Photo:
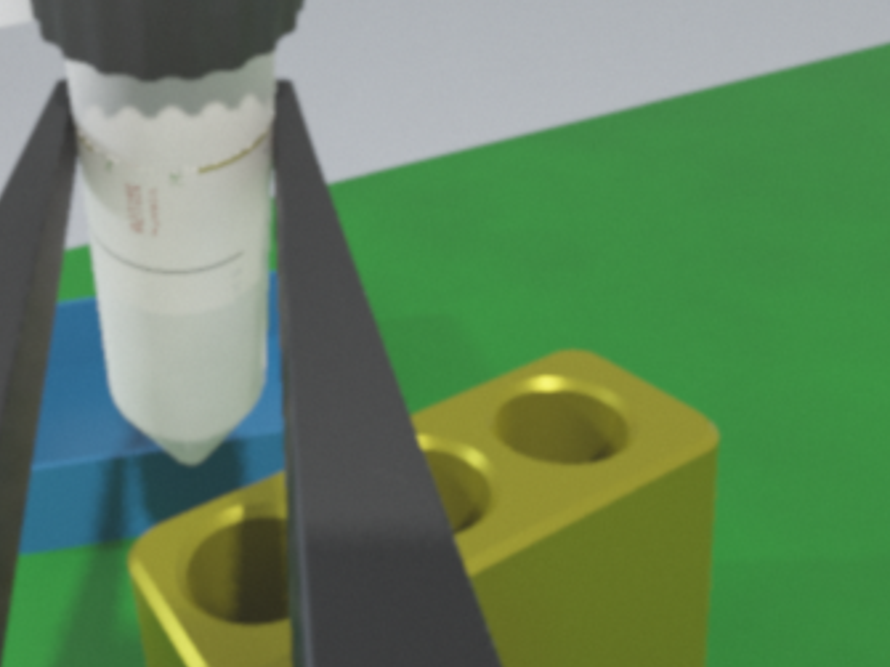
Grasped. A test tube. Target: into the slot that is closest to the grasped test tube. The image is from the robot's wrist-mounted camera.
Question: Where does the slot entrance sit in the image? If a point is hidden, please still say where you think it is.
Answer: [258, 559]
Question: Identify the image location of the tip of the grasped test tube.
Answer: [191, 447]
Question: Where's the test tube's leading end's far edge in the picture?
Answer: [189, 432]
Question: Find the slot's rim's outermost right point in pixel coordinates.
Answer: [331, 547]
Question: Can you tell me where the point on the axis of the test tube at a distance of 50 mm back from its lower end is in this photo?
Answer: [182, 274]
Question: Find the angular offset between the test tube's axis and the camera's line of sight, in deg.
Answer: 32 degrees
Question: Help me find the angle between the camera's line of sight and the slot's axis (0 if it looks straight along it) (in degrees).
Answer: 48 degrees
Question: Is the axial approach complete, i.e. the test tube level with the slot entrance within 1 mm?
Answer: No
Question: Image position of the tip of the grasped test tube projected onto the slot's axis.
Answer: [243, 444]
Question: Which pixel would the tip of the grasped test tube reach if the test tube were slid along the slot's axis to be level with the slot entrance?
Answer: [208, 562]
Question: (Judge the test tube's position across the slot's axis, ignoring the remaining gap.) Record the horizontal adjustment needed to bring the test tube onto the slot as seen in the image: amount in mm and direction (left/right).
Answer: 10.0 mm right
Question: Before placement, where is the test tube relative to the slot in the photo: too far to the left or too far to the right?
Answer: It's too far to the left.
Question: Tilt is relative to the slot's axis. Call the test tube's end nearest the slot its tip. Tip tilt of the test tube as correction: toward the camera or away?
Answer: As correction, the tip should be tilted 23° toward the camera.
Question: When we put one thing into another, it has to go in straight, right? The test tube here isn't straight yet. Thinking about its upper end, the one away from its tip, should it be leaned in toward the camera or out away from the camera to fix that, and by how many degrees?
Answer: Out away from the camera, 23 degrees.
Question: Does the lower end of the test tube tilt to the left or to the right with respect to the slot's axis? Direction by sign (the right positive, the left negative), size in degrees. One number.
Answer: -4
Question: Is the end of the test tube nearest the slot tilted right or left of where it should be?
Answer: left
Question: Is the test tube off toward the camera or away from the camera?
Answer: away from the camera
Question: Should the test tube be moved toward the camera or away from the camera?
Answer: toward the camera
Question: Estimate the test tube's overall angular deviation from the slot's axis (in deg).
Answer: 23 degrees
